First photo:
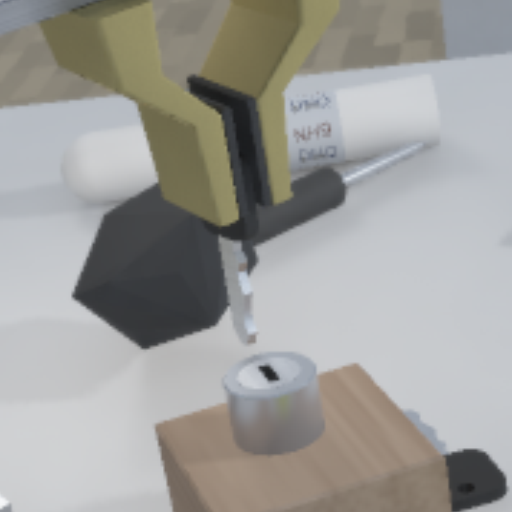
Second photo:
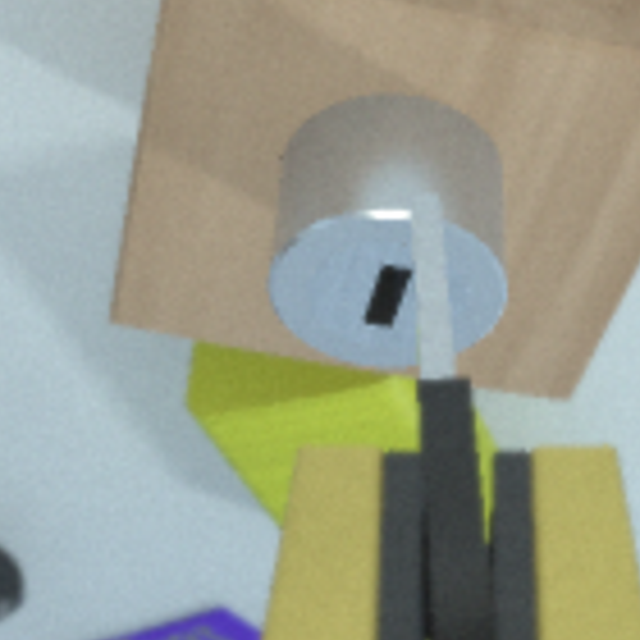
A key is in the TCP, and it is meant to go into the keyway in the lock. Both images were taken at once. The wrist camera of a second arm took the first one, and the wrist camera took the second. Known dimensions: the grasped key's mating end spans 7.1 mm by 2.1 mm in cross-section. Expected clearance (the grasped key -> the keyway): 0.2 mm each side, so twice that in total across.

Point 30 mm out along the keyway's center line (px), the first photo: [246, 243]
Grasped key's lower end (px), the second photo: [423, 205]
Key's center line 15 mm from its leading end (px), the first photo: [237, 277]
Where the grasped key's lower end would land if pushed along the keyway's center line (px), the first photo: [249, 349]

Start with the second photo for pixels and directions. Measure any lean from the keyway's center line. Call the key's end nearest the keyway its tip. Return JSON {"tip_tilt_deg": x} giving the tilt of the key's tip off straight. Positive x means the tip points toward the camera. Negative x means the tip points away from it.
{"tip_tilt_deg": -5}

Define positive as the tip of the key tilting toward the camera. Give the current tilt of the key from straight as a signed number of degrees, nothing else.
-5
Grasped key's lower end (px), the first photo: [248, 343]
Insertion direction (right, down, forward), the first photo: [0.18, 0.85, 0.49]

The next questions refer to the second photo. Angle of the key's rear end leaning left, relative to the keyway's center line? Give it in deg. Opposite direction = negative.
-3

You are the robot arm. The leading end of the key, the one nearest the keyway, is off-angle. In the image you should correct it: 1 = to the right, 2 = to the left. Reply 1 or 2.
1
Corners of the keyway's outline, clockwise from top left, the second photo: [382, 263], [413, 268], [392, 327], [362, 322]

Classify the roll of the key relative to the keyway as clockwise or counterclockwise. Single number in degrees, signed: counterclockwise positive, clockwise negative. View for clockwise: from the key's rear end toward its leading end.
15

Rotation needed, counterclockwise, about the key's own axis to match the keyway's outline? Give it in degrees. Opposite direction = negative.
-15

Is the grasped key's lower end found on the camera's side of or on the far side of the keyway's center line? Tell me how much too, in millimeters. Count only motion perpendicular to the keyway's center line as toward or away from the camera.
12.3 mm to the camera's side

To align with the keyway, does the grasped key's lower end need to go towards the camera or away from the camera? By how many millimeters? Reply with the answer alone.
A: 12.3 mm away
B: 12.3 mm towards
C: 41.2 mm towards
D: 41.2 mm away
A
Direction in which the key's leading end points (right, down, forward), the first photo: [0.17, 0.90, 0.39]
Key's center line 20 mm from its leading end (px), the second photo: [439, 400]
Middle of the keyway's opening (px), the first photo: [269, 373]
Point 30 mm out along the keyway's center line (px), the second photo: [375, 617]
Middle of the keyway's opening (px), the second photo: [387, 296]
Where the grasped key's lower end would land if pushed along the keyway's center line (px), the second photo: [423, 191]

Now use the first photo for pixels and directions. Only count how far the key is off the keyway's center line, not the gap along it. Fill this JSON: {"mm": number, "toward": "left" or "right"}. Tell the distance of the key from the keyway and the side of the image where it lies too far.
{"mm": 3.1, "toward": "left"}

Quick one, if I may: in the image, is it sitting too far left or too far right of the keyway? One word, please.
left
